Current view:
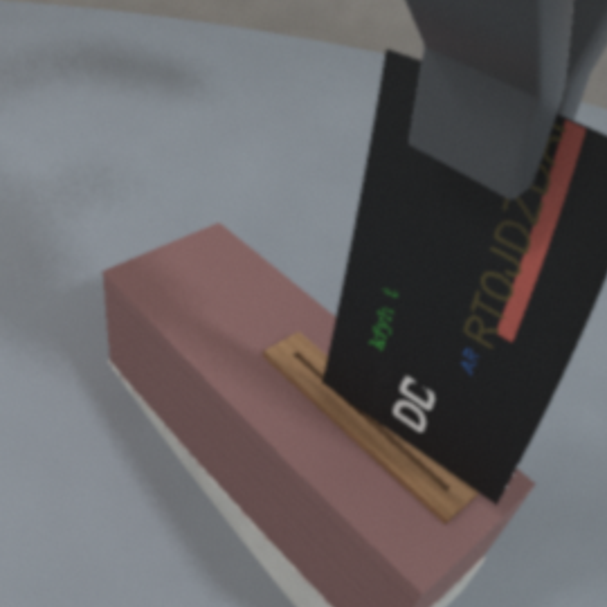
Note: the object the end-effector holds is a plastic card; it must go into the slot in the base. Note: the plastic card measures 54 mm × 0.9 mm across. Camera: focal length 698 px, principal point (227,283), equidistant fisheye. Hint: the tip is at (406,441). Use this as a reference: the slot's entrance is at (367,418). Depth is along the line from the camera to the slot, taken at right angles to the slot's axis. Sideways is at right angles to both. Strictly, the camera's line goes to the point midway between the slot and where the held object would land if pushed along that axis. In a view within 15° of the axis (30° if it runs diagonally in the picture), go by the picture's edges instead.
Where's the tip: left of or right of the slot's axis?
right

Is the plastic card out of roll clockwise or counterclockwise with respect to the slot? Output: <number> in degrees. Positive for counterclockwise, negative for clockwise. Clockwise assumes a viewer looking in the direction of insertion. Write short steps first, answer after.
Across its tip, its midline runs from (326,385) to (492,501)
Matched to the slot, that would run from (332,382) to (487,506)
So it's rolled about 5° counterclockwise
Answer: 5

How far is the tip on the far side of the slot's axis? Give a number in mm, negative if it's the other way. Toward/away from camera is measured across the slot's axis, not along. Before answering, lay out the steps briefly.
Tip at (406,441), slot at (367,418)
Gap along the axis ≈ 3.4 mm
Pushed straight in, it lands at (402,449)
Its miss has a component of 17.8 px toward the camera
Scale that way ≈ 3.13 px/mm
Offset = 17.8 / 3.13 = 5.7 mm
Answer: -5.7

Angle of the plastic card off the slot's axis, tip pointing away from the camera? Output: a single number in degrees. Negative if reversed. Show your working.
If it were straight, the plastic card would be seen about 40° from end-on
It's seen about 45° from end-on
Its tail end leans 45 - 40 = 5° away from the camera, so its tip points toward the camera
Answer: -5

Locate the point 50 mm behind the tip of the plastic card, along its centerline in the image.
(464,267)

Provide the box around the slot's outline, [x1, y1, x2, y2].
[293, 352, 449, 490]

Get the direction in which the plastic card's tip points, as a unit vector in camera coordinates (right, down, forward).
[-0.07, 0.82, 0.57]
